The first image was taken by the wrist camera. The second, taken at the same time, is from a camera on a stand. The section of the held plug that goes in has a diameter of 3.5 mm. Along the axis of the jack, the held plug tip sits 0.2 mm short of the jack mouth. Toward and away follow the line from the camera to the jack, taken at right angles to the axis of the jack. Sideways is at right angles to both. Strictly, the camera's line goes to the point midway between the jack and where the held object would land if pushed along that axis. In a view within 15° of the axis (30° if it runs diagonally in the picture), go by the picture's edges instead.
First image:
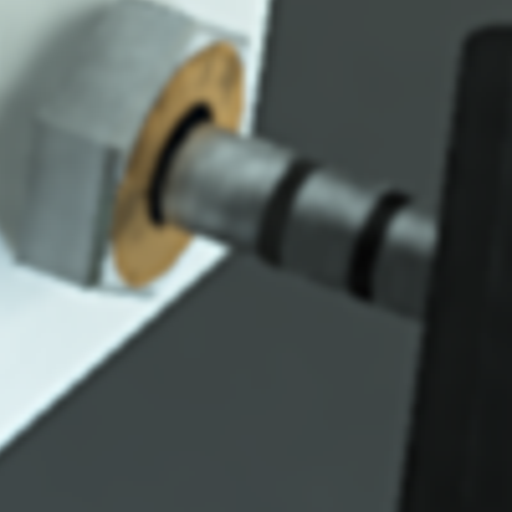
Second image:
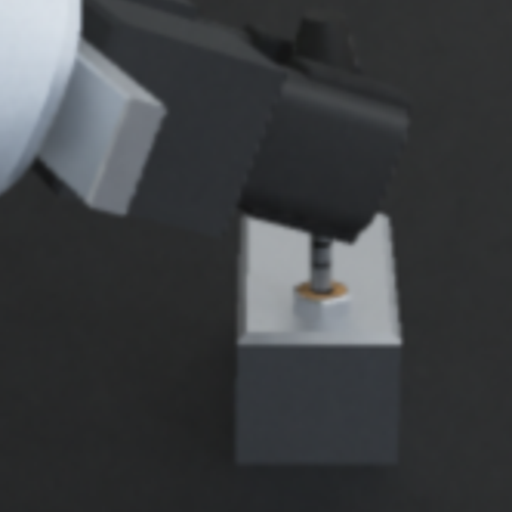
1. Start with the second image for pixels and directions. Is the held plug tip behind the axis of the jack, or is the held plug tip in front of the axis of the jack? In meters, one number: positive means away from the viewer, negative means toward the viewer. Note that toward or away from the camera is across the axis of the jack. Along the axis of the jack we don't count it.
0.000

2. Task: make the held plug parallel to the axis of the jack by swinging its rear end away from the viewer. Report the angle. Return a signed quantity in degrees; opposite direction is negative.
0.1

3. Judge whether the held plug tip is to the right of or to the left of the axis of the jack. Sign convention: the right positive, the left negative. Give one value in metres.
0.000

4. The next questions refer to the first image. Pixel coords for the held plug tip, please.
x=179, y=170

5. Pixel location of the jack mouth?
x=180, y=162

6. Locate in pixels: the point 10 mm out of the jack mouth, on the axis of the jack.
x=434, y=257

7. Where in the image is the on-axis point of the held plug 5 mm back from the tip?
x=304, y=217

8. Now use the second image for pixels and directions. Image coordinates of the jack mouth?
x=322, y=289

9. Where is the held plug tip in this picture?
x=320, y=289

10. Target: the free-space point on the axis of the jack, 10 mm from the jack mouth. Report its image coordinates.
x=323, y=231

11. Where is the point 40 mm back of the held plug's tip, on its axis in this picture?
x=323, y=50

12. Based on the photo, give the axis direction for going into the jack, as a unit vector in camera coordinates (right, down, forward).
[-0.06, 0.94, 0.33]

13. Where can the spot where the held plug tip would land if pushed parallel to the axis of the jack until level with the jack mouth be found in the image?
x=320, y=290

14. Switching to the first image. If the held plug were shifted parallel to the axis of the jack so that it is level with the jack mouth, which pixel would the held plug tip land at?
x=176, y=168
